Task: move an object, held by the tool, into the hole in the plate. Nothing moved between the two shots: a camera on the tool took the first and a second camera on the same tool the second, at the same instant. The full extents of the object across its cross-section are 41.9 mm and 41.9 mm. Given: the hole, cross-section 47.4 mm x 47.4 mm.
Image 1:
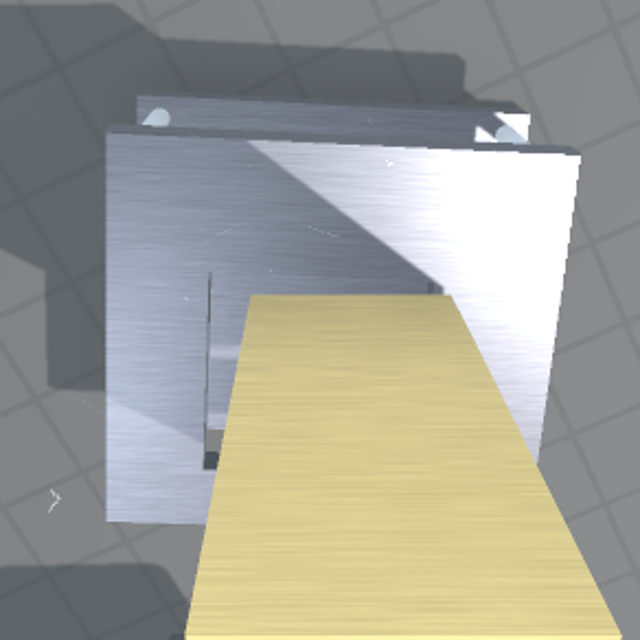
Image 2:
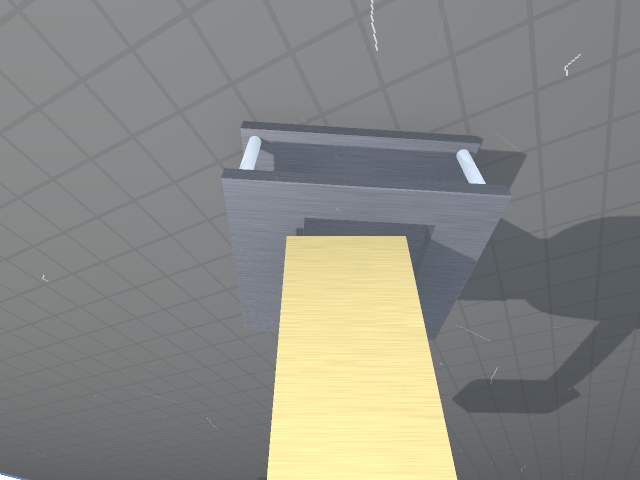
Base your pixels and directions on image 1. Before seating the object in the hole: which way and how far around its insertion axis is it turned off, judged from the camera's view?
counterclockwise 3°

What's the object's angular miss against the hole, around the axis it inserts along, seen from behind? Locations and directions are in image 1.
3 degrees counterclockwise

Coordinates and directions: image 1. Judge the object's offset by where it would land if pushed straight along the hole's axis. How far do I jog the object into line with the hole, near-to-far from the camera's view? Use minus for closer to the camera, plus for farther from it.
-1.4 mm

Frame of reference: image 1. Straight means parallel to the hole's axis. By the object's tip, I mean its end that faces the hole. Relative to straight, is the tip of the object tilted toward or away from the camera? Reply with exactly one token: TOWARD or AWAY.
AWAY

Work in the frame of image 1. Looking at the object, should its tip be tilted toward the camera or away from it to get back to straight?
toward

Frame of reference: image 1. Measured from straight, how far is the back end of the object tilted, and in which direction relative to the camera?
5°, toward the camera

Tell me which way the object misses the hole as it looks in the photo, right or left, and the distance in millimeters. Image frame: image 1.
Right, 7.2 millimeters

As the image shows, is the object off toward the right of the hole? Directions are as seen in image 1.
Yes

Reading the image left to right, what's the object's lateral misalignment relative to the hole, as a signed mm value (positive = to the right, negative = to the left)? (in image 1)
+7.2 mm
